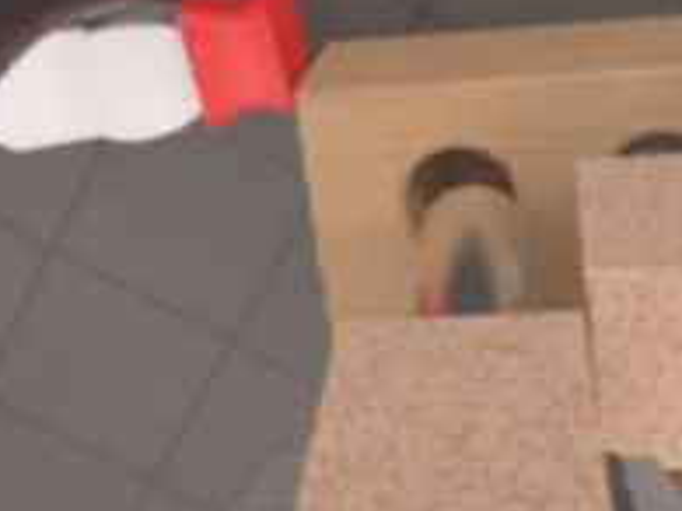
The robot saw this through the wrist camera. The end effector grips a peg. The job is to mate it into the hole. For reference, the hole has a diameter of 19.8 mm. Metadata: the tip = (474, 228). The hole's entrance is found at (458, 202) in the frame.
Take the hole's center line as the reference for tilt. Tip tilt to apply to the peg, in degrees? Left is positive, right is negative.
-3°

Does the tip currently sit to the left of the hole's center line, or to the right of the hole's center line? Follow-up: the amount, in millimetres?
3.3 mm right

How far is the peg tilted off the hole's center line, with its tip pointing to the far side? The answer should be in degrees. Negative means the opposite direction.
-1
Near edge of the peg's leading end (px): (480, 192)
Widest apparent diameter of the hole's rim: 113 px
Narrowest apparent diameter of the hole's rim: 102 px
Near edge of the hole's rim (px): (466, 150)
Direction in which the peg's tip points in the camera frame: [0.02, -0.34, 0.94]
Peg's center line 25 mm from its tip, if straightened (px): (464, 303)
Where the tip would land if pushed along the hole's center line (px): (477, 208)
